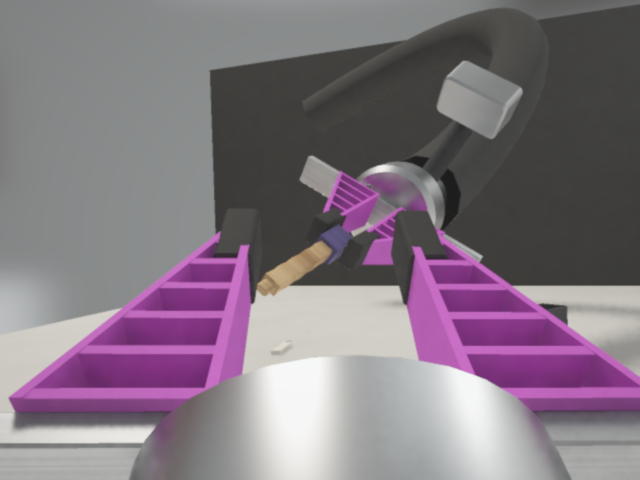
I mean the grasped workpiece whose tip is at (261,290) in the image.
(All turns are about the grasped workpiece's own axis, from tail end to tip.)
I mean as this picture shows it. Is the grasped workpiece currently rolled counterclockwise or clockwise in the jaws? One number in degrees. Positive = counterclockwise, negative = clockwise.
-11
